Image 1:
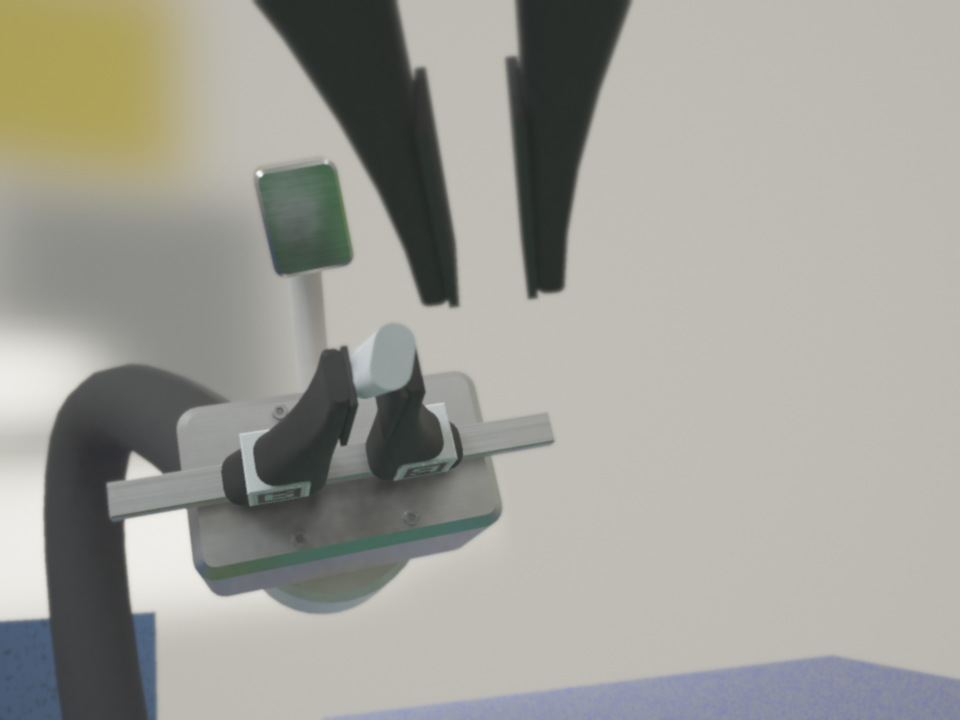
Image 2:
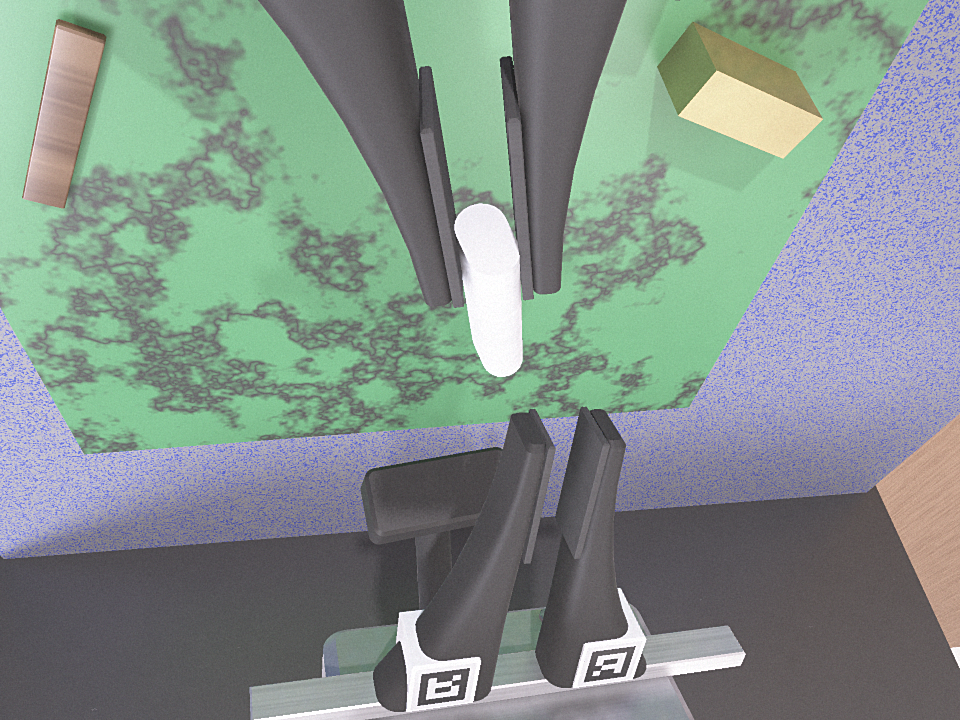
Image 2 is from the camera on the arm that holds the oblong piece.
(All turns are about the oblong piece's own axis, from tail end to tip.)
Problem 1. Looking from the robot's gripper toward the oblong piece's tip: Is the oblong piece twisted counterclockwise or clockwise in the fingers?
counterclockwise
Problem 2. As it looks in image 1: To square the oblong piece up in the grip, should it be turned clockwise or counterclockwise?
counterclockwise
